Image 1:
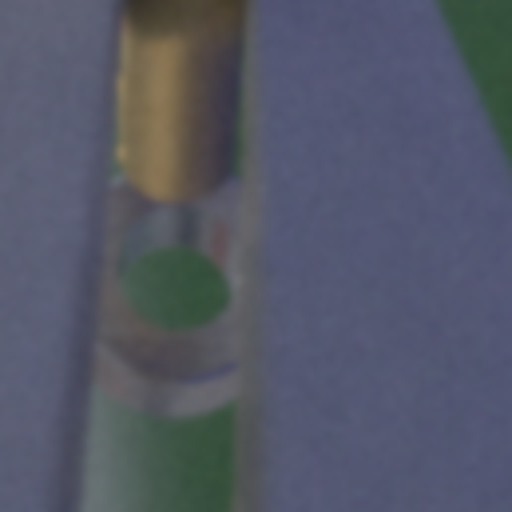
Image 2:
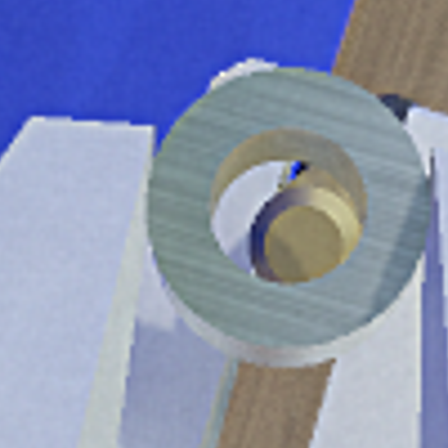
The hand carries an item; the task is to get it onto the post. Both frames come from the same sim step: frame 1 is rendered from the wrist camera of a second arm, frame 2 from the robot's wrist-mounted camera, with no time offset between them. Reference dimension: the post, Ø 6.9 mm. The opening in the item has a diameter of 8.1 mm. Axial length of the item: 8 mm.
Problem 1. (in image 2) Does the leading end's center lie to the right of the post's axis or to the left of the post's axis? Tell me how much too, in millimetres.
0 mm

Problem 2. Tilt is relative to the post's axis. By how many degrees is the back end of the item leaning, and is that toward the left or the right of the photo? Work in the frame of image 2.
6°, toward the right.

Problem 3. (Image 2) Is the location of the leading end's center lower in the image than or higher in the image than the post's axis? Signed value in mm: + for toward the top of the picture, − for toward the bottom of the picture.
2

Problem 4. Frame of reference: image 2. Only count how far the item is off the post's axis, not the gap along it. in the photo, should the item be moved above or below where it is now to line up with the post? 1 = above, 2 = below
2

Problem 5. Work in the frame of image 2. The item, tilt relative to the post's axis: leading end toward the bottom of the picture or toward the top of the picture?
down

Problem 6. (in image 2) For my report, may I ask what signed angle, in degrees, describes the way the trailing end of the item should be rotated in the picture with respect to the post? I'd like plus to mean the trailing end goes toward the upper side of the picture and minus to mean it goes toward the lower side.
-17°
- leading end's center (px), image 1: (179, 266)
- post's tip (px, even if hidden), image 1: (176, 167)
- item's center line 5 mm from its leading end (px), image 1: (175, 292)
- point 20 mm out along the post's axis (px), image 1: (166, 367)
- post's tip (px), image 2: (303, 245)
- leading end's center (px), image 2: (286, 233)
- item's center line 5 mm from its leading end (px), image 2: (287, 214)
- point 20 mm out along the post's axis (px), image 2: (269, 288)
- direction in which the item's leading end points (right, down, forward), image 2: [-0.05, 0.32, 0.95]
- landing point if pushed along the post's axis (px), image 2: (304, 213)
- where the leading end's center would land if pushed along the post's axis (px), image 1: (186, 142)
